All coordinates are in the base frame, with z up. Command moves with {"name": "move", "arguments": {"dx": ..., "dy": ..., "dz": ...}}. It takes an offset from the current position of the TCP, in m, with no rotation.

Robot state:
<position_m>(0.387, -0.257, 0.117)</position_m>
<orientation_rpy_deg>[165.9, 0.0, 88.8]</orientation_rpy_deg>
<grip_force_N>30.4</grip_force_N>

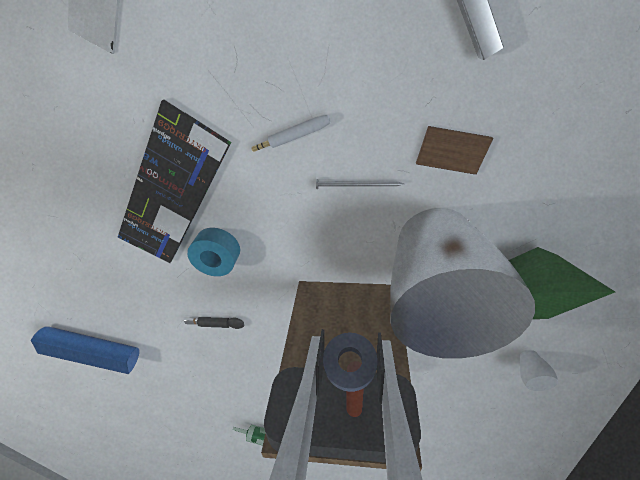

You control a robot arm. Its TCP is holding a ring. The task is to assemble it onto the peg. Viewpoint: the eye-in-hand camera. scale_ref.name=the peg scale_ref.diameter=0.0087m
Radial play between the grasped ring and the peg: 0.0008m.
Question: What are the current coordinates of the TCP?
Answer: (0.387, -0.257, 0.117)

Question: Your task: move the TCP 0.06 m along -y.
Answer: {"name": "move", "arguments": {"dx": 0.000, "dy": -0.060, "dz": 0.000}}
